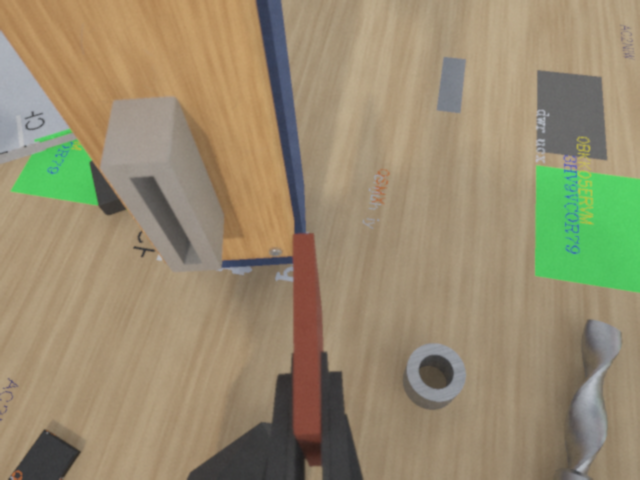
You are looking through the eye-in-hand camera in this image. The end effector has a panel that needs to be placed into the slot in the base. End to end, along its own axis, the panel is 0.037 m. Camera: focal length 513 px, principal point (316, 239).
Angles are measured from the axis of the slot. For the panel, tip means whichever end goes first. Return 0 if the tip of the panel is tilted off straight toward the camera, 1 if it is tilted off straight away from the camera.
1
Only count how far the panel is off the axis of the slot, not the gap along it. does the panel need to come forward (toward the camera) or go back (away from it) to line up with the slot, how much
forward, 3.4 mm
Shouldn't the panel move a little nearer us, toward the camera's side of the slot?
Yes
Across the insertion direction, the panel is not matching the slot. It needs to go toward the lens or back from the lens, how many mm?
Toward the lens, 3.4 mm.
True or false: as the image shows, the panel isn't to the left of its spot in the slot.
True
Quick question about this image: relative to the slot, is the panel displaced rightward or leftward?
It's displaced rightward.
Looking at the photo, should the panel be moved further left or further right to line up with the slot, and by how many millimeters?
Further left, 30.6 mm
